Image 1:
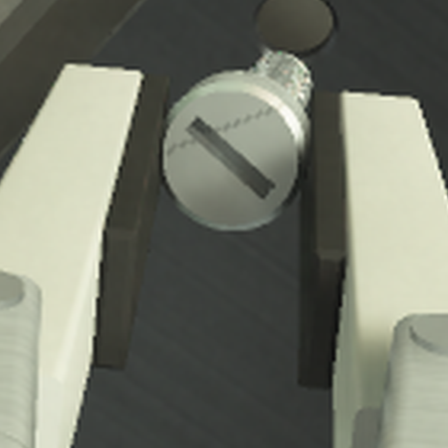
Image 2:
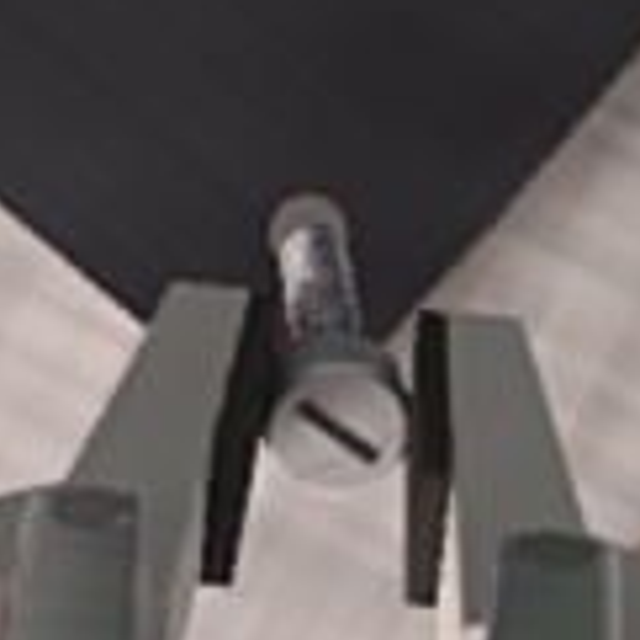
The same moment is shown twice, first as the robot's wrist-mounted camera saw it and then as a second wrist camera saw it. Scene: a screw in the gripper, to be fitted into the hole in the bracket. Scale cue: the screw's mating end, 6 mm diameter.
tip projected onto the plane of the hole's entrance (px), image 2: (319,239)
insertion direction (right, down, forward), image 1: [0.01, -0.43, 0.90]

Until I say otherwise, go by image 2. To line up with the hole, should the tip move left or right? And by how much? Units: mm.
left, 1.1 mm
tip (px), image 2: (314,251)
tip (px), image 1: (279,84)
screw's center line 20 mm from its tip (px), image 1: (251,126)
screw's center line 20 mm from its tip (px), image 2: (328,354)

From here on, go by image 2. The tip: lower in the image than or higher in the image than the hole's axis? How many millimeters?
lower, 0.5 mm

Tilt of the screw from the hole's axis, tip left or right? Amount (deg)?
left, 5 degrees
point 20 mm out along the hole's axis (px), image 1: (290,132)
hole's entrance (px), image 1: (294,27)
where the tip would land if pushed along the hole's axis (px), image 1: (282,22)
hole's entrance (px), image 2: (307,234)

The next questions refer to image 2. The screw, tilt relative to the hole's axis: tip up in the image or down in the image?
up
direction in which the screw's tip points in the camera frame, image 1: [0.10, -0.11, 0.99]
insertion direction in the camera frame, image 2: [-0.01, -0.06, 1.00]
